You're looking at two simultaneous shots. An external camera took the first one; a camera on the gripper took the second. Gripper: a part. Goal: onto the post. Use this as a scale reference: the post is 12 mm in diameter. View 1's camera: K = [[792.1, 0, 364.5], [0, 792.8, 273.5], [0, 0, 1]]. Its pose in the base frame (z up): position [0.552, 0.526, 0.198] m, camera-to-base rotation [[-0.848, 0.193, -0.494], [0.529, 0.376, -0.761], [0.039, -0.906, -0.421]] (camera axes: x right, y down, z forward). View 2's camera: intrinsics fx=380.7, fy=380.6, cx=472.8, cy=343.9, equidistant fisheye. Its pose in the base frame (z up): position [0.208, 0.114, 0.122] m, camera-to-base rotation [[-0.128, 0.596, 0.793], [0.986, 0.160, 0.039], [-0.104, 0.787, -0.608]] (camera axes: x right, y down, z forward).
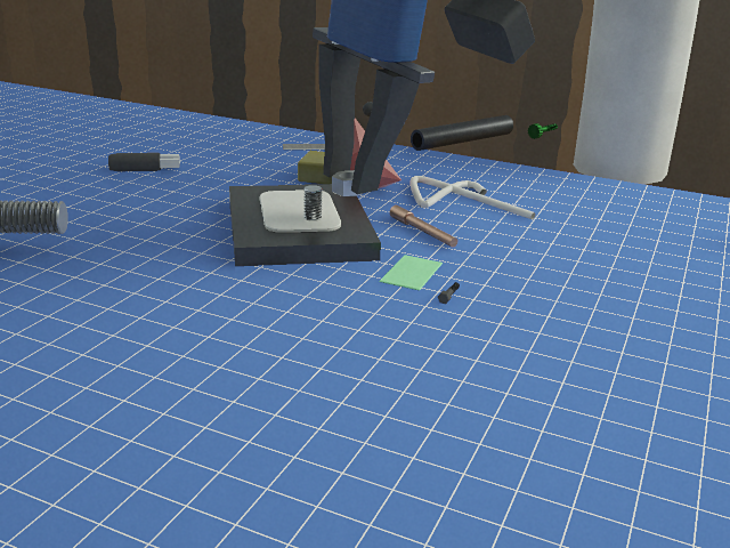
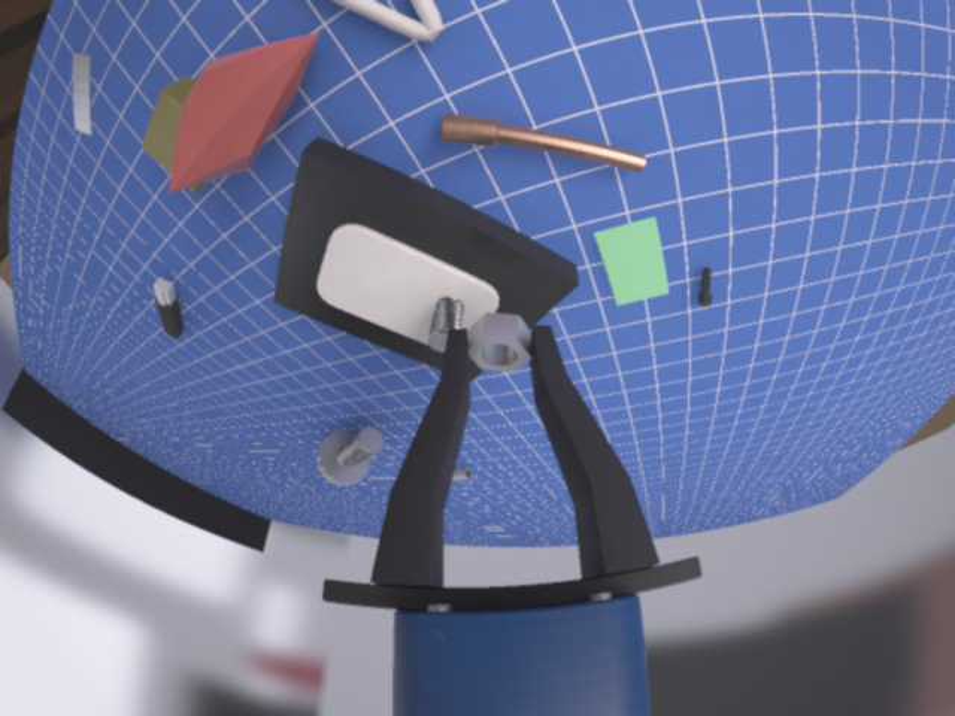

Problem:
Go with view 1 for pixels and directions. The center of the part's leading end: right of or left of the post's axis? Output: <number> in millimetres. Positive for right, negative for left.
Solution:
23.0
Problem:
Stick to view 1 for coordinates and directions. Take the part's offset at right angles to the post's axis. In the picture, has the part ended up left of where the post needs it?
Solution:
No
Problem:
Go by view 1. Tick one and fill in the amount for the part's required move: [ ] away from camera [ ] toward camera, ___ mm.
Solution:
Away from camera, 9.5 mm
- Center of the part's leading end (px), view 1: [349, 191]
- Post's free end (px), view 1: [313, 188]
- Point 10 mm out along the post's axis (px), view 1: [313, 172]
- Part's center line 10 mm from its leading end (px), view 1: [349, 175]
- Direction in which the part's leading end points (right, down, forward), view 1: [0.01, 0.91, 0.42]
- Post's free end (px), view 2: [442, 343]
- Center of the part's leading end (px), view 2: [501, 331]
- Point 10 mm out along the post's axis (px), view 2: [438, 365]
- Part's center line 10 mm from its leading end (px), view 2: [498, 354]
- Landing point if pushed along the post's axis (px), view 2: [501, 326]
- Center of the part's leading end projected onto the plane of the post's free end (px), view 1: [349, 194]
